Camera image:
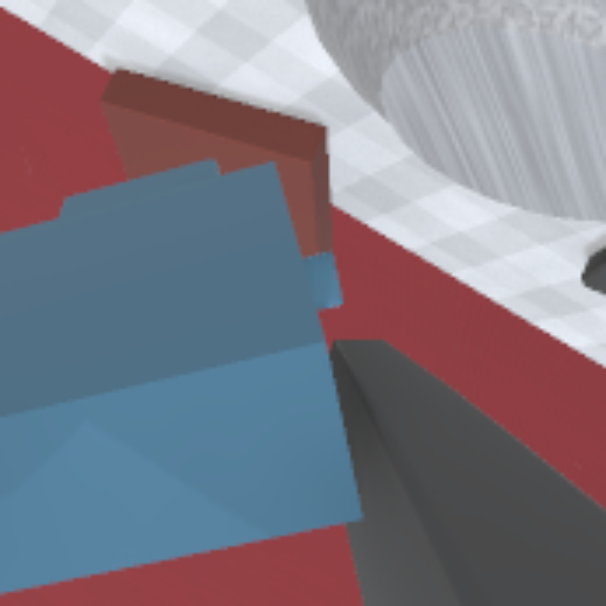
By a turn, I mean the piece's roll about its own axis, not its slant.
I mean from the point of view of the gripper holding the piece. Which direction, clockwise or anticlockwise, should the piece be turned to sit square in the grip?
clockwise
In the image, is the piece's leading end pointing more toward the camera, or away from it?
away
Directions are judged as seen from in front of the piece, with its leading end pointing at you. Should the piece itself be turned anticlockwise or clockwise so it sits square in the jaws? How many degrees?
15° anticlockwise
